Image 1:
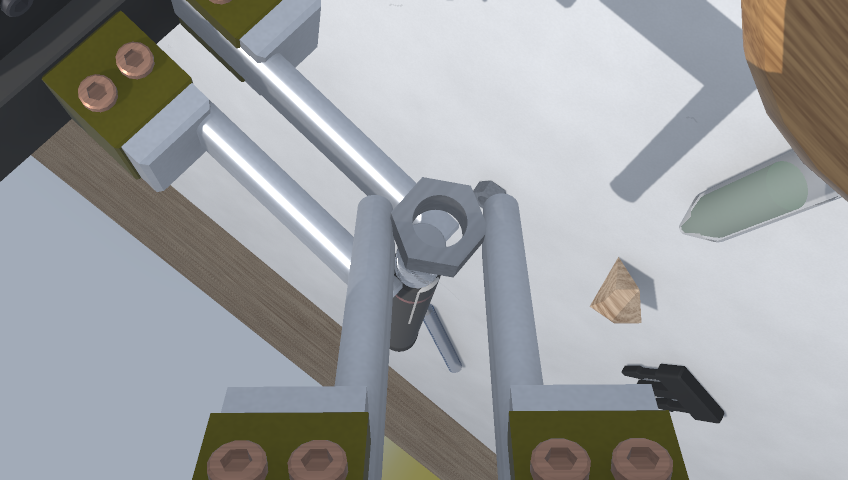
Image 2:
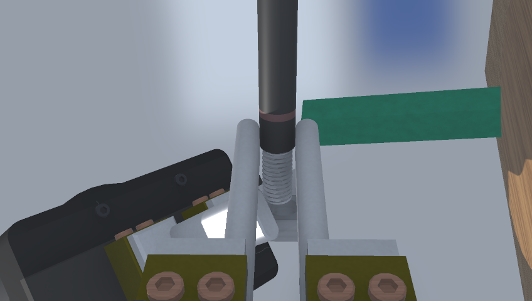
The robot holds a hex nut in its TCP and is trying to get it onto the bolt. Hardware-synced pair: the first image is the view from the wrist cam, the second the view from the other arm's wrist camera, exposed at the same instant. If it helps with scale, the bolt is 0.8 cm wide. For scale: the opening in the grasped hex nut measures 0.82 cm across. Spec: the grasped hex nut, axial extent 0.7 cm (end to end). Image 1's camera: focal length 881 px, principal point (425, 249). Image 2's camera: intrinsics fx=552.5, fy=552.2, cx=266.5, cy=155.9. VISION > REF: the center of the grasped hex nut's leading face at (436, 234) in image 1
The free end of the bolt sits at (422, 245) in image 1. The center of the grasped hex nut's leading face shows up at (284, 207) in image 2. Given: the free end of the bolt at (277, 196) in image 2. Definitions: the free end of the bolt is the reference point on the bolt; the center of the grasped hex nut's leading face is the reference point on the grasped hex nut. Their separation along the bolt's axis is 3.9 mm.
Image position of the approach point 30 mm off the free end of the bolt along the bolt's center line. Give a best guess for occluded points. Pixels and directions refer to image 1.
(437, 187)

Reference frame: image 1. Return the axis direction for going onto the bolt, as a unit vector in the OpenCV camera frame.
[-0.07, 0.24, 0.97]

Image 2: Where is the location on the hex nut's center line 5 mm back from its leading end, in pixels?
(284, 222)

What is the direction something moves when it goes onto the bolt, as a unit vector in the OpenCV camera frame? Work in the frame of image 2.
[-0.01, -0.87, -0.49]

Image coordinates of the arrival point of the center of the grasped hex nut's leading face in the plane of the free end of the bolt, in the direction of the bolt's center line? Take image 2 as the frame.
(284, 195)

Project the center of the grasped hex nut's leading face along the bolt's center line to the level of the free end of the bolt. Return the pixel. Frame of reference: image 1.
(434, 241)

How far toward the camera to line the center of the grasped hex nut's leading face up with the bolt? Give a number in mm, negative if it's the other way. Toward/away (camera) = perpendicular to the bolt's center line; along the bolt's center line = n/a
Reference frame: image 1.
1.3

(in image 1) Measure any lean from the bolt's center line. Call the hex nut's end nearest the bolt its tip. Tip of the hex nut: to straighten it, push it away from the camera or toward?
Away

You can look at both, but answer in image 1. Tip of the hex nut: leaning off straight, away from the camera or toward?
Toward

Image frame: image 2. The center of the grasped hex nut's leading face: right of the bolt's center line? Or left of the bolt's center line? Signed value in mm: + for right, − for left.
1.8

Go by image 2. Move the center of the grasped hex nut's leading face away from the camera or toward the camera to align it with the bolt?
Toward

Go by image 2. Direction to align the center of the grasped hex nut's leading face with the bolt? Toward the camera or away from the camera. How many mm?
Toward, 0.9 mm
